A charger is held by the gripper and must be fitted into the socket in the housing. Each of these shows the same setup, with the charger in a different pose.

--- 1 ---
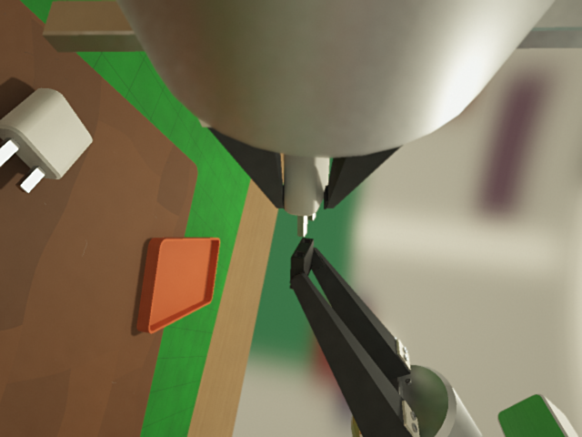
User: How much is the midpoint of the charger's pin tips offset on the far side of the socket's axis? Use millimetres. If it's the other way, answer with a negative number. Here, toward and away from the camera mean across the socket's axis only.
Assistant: 2.7
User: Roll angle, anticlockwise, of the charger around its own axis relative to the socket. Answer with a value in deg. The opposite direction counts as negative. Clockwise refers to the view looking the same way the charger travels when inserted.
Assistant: -4
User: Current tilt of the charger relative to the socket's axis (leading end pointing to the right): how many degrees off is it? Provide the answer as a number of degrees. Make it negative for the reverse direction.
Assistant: 2
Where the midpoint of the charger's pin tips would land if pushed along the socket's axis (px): (305, 245)
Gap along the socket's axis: 13.6 mm

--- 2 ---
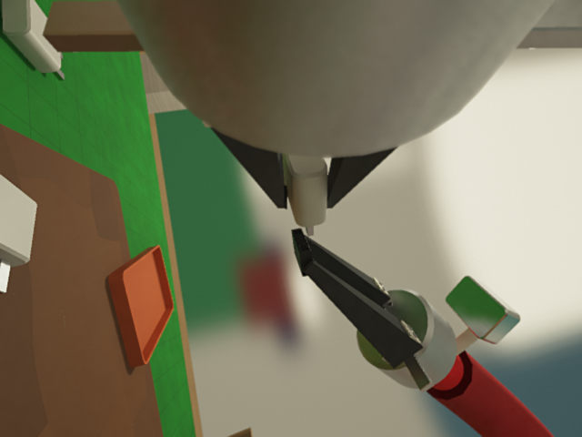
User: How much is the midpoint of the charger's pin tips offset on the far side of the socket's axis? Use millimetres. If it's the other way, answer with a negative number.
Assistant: -15.7
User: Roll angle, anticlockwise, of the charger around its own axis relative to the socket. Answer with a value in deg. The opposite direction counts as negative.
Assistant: 1
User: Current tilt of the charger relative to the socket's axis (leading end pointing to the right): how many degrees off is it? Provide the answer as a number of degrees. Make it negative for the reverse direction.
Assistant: -2
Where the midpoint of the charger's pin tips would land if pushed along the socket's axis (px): (308, 250)
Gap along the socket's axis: 24.4 mm

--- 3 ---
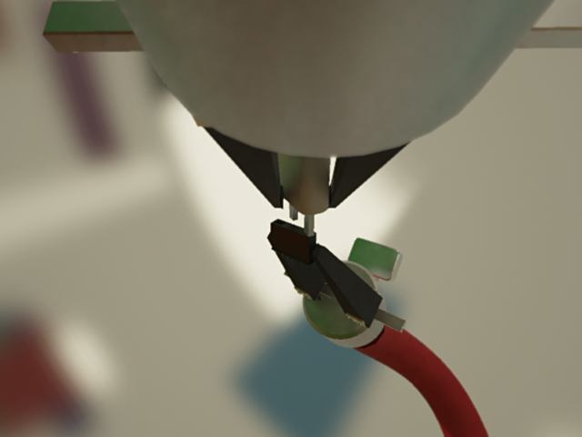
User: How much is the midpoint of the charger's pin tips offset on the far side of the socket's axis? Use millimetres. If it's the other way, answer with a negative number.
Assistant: -2.2
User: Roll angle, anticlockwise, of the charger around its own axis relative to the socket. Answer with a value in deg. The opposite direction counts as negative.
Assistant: -27
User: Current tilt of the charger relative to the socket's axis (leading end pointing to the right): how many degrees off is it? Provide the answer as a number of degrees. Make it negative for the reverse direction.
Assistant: 0
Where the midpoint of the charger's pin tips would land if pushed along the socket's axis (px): (300, 228)
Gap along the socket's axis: 1.8 mm

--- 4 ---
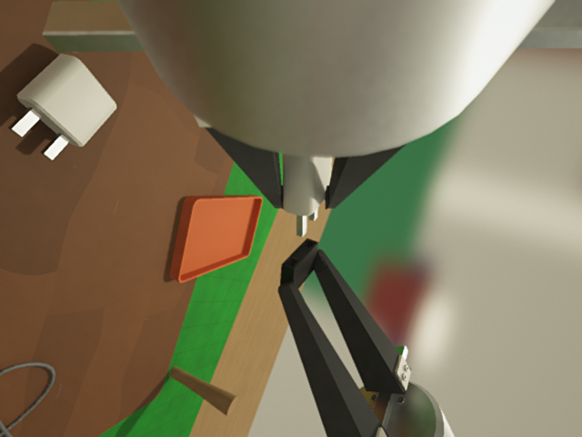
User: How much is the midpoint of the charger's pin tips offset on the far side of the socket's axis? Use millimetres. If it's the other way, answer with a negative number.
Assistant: 19.8
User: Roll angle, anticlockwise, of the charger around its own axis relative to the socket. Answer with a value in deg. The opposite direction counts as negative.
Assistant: 6
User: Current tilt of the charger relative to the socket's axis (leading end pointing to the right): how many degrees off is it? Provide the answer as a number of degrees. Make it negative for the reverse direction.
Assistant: 5
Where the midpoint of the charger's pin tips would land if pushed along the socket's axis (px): (306, 234)
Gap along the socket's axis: 6.7 mm

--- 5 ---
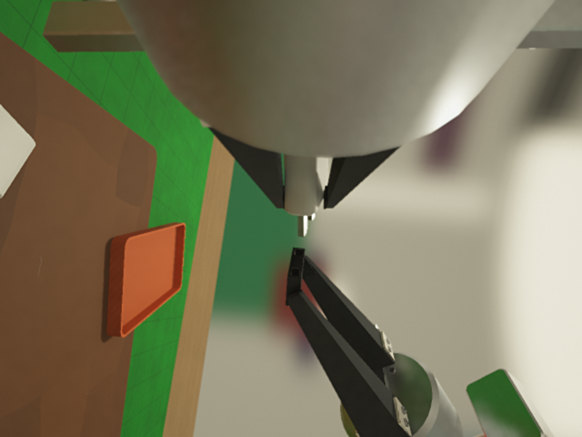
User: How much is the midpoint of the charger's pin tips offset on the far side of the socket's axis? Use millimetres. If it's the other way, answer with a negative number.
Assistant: 16.4
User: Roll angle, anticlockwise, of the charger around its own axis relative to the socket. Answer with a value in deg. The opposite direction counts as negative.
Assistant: -11
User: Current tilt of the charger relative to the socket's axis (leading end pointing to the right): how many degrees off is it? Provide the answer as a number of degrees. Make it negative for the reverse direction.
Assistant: 4
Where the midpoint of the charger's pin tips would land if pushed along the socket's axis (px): (304, 248)
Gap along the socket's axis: 16.6 mm

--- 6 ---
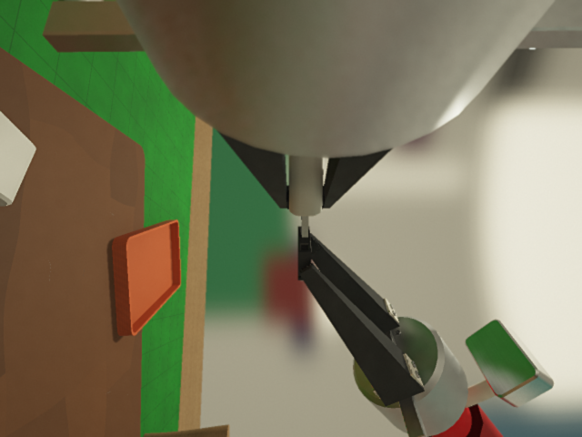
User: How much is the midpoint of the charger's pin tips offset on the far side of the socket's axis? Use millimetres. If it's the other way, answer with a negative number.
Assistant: 0.0
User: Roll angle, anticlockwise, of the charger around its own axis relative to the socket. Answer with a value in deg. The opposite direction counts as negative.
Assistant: 0
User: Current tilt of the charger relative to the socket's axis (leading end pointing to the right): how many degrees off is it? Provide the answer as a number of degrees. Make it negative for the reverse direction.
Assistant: 0
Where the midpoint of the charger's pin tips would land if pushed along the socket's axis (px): (304, 237)
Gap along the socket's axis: 8.8 mm

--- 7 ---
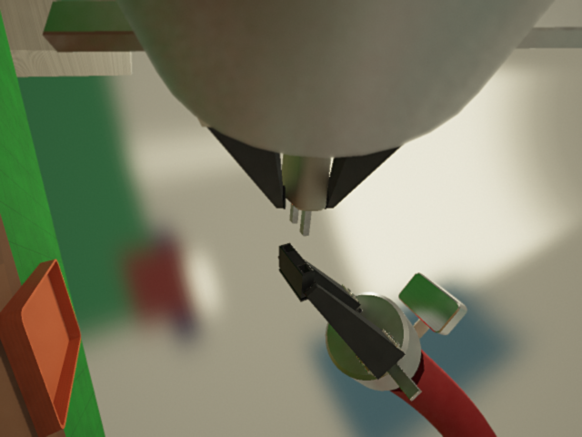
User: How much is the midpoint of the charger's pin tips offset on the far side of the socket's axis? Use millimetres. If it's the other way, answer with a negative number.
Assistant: 12.0
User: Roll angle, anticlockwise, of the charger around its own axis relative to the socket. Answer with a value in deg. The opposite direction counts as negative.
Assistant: -11
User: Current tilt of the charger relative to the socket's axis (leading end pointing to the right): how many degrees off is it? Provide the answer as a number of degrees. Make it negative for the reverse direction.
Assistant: -2
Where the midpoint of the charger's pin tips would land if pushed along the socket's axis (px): (297, 246)
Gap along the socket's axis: 14.7 mm

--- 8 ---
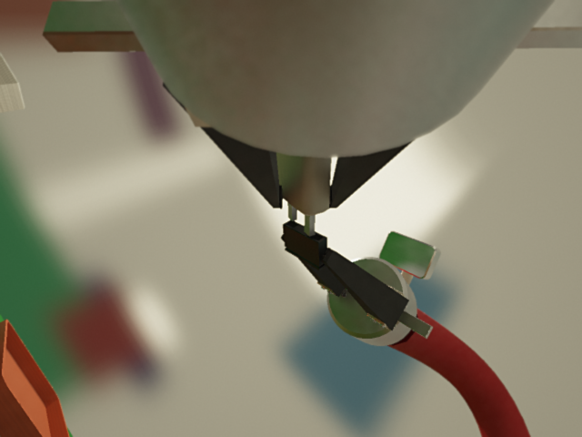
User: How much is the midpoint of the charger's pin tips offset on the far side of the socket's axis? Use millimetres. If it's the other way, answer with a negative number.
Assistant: 3.4
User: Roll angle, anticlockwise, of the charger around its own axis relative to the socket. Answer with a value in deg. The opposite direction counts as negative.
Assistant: -15
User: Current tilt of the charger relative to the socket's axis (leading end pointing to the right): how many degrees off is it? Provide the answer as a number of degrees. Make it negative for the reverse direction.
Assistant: -4
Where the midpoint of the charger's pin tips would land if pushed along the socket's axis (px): (300, 227)
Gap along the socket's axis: 0.8 mm
